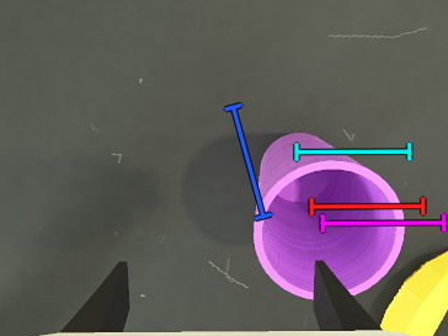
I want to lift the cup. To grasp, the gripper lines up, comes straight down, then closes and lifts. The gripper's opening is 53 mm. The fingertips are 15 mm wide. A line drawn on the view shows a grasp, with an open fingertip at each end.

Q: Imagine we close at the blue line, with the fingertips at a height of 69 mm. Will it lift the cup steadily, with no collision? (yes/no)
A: no
